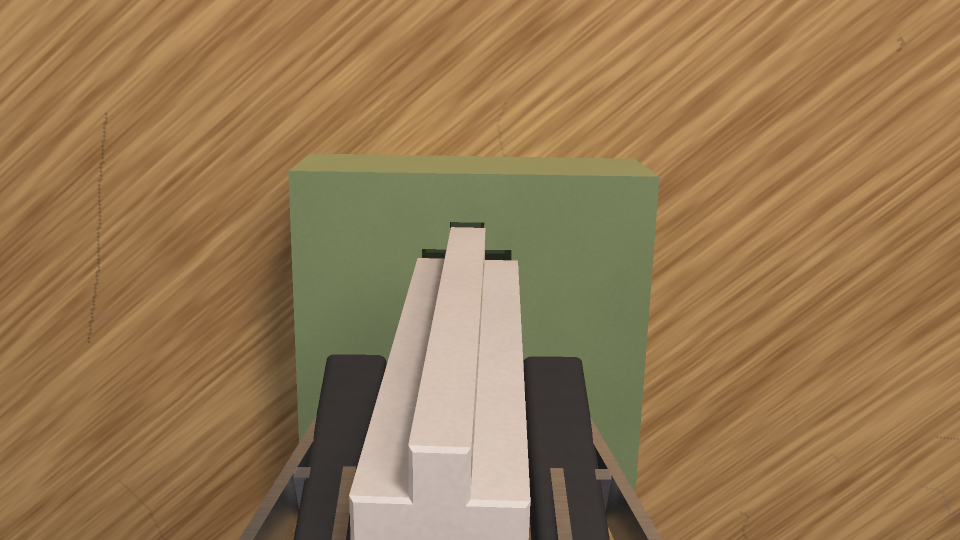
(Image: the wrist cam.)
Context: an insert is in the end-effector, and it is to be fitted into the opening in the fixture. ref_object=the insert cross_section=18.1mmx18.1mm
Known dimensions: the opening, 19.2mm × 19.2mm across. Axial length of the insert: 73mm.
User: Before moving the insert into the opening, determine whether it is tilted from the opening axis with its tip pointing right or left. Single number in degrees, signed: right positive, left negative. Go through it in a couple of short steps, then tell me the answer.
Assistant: Tip at [467, 274]
50 mm back along its center line: [452, 412]
If it were straight, that would be at [471, 385]
The difference has a component of 19.6 px left
At about 7.99 px/mm, that's 19.6 / 7.99 = 2.5 mm
Its tail end leans asin(2.5 / 50) = 3° that way, so its tip points right
=> 3
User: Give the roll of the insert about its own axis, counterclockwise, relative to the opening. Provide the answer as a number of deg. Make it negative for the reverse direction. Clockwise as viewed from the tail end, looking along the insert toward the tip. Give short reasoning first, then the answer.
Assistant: Across its tip, its midline runs from [420, 273] to [514, 275]
Matched to the opening, that would run from [420, 273] to [514, 275]
So it's rolled about 0°
=> 0
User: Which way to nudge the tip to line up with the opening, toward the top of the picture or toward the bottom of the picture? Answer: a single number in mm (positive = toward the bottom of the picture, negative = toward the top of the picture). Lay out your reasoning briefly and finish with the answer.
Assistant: Tip at [467, 274], opening at [466, 265]
Gap along the axis ≈ 27.3 mm
Pushed straight in, it lands at [466, 239]
Its miss has a component of 26.9 px toward the top of the picture
Scale that way ≈ 4.53 px/mm
Offset = 26.9 / 4.53 = 5.9 mm
=> 5.9
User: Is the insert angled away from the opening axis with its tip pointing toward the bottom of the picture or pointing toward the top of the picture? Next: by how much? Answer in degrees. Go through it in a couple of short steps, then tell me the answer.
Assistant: Tip at [467, 274]
50 mm back along its center line: [452, 412]
If it were straight, that would be at [471, 385]
The difference has a component of 27.7 px toward the bottom of the picture
At about 7.37 px/mm, that's 27.7 / 7.37 = 3.8 mm
Its tail end leans asin(3.8 / 50) = 4° that way, so its tip points toward the top of the picture
=> up, 4°
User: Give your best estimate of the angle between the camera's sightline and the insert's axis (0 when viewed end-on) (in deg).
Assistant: 20°
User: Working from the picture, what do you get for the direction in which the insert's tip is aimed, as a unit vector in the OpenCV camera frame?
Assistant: [0.03, -0.33, 0.94]
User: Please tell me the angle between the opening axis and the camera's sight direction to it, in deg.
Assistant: 15°
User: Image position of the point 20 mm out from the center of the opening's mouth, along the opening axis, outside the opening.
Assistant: [467, 293]
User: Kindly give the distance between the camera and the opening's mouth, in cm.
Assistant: 18.1 cm
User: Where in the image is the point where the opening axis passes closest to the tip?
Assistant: [467, 305]
